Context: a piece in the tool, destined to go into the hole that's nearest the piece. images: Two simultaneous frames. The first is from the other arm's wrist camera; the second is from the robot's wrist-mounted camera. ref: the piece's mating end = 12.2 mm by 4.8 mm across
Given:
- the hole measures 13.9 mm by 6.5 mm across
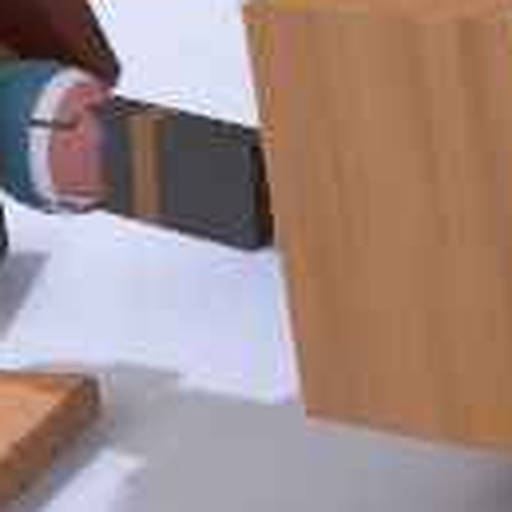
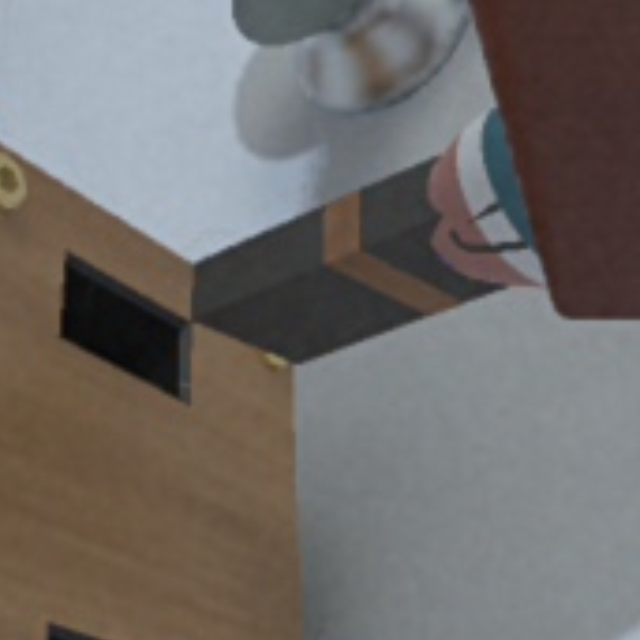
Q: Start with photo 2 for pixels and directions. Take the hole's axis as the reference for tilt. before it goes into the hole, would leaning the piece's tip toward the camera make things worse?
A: no
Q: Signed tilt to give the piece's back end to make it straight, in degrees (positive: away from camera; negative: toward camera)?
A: +6°
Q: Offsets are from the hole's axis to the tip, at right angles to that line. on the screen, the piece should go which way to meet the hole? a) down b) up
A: b
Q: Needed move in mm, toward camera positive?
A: 3.3 mm
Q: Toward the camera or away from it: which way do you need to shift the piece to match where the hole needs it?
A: Toward
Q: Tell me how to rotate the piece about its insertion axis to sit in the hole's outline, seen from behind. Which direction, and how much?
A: Clockwise, 3 degrees
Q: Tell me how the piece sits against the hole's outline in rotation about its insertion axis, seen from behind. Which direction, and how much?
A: Counterclockwise, 3 degrees
